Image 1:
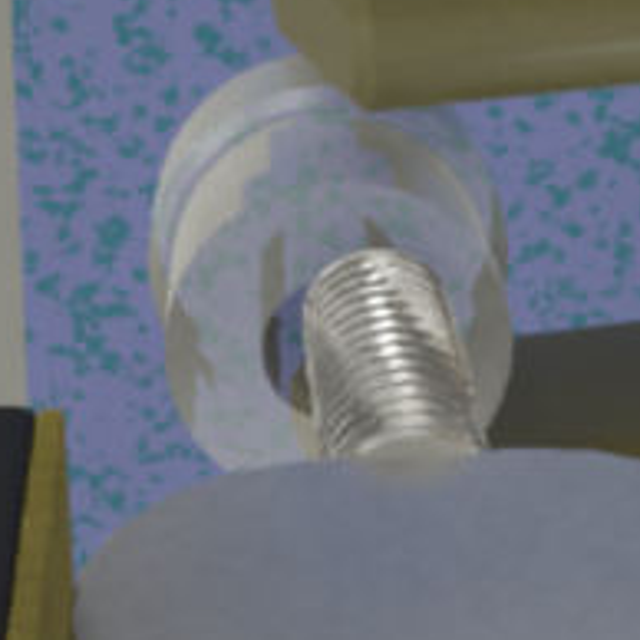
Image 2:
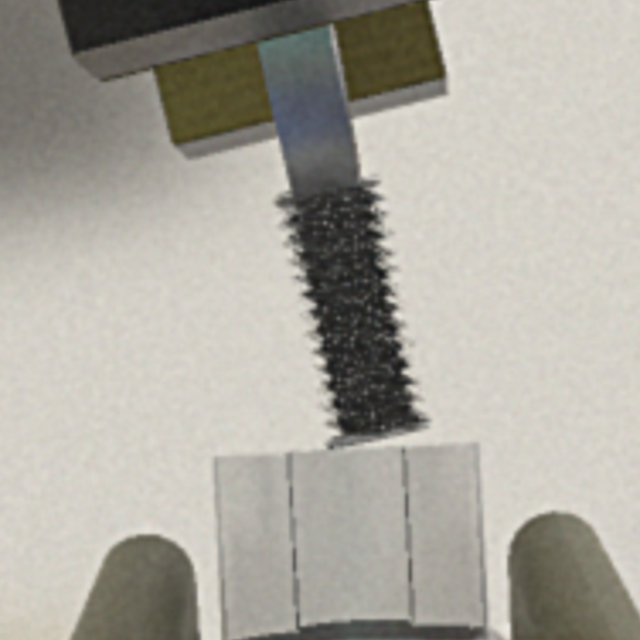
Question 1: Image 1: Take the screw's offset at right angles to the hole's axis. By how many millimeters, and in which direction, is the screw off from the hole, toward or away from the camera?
2 mm toward the camera
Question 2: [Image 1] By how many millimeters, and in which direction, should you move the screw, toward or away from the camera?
2 mm away from the camera
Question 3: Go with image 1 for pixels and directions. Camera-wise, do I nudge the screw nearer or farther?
farther
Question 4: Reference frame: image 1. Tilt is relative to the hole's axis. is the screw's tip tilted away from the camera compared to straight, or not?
no
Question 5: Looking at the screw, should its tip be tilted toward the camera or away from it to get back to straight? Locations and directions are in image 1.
away
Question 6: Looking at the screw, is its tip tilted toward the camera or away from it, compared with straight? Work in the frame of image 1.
toward
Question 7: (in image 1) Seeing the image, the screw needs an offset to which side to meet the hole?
The left
